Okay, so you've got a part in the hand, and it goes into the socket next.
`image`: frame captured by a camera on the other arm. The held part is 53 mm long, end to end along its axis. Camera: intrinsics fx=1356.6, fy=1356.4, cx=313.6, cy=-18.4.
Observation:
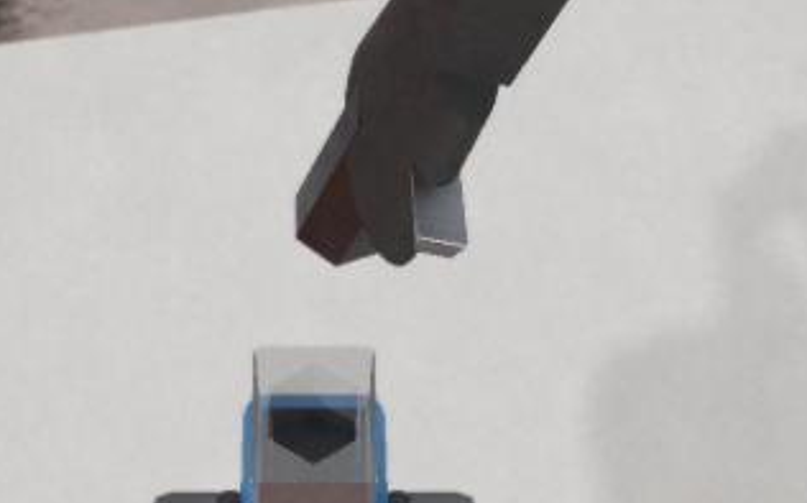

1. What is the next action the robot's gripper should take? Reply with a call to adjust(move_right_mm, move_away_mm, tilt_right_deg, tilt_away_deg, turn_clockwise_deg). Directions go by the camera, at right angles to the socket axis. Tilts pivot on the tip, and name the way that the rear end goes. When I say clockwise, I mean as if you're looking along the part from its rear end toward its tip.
adjust(-1.5, -12.3, -19, -9, -1)
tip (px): [334, 227]
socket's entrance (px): [314, 412]
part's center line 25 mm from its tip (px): [456, 26]
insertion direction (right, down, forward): [0.00, 0.61, 0.79]
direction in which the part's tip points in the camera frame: [-0.33, 0.68, 0.65]
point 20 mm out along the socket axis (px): [314, 307]
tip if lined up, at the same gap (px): [314, 371]
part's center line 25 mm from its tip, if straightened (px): [339, 52]
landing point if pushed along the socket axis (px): [333, 273]
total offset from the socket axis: 12.4 mm
